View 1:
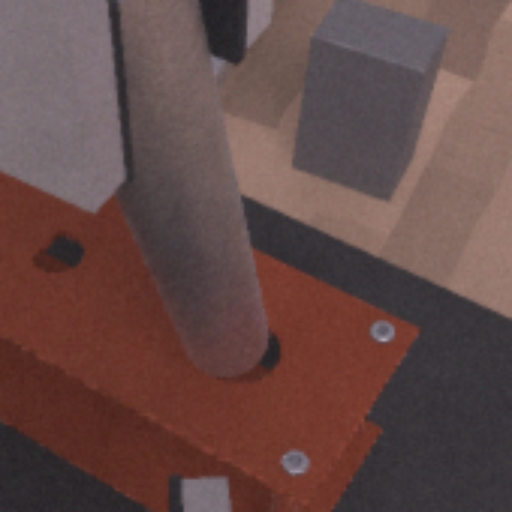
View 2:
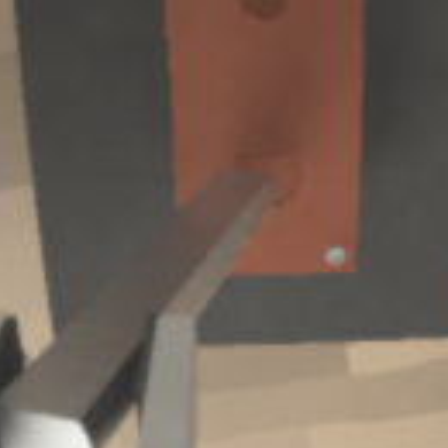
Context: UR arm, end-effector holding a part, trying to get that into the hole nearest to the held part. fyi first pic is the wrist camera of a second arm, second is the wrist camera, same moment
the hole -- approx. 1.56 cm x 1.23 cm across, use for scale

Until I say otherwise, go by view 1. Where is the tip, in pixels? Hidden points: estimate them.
(226, 337)

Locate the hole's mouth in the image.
(238, 346)

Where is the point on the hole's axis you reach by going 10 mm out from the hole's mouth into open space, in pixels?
(242, 313)

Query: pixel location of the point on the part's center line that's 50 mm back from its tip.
(180, 199)

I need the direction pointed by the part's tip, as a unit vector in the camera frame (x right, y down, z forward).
[0.19, 0.30, 0.93]

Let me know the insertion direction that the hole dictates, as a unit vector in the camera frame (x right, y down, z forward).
[0.01, 0.53, 0.85]

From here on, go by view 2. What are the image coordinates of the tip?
(246, 188)

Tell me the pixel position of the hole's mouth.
(267, 175)

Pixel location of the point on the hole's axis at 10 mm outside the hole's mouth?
(269, 190)

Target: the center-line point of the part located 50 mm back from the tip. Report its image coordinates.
(165, 285)

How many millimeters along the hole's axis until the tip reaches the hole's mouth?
9 mm

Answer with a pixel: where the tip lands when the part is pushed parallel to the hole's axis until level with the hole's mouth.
(245, 175)

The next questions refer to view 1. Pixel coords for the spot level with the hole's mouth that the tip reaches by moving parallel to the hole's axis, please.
(223, 364)

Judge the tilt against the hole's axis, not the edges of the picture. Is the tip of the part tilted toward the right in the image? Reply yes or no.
yes

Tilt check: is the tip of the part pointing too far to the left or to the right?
right

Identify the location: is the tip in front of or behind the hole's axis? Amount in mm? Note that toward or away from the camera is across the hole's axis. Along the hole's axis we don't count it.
in front, 5 mm

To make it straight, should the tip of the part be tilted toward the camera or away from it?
The tip should be tilted 15° toward the camera.

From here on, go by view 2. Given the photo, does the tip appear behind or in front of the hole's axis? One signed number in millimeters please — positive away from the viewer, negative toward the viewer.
-1

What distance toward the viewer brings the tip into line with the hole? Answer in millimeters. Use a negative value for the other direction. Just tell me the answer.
-1
